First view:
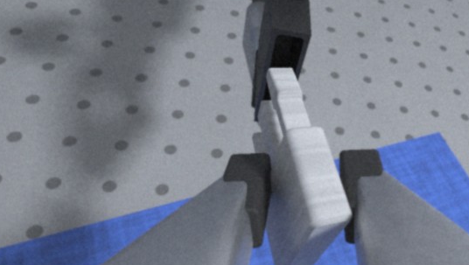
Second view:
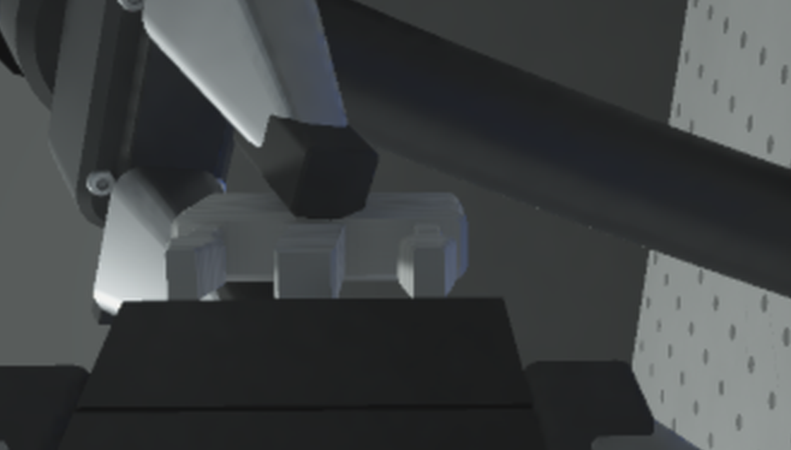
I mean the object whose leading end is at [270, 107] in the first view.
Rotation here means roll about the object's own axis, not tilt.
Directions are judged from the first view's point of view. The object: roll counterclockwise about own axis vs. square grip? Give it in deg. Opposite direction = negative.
-17
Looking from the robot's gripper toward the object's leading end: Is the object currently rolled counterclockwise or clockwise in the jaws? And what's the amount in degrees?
17° clockwise
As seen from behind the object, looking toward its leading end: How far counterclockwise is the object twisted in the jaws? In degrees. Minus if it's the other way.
-17
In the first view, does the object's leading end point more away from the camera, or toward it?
away
